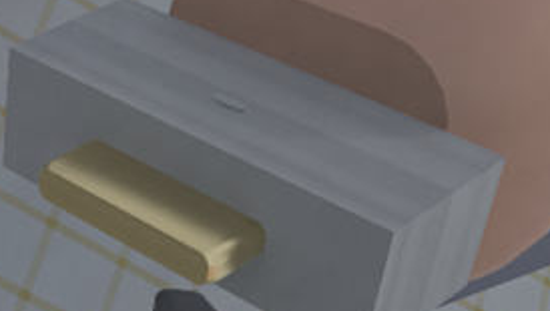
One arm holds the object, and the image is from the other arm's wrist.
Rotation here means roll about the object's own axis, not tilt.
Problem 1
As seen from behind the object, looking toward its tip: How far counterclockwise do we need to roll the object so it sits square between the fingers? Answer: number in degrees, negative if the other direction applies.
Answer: -21.6
